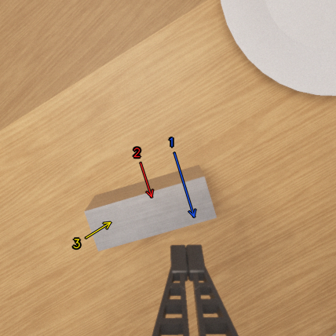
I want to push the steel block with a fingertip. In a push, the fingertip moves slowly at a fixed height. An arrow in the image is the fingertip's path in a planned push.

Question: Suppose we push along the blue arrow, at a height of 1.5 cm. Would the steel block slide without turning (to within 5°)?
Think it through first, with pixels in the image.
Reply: The push goes from (174, 152) to (194, 216).
In the image, it goes mostly down.
The center of mass is at (151, 205).
The push's line passes right of the center of mass.
Pushing down, right of the center of mass, turns it clockwise.
Answer: No.
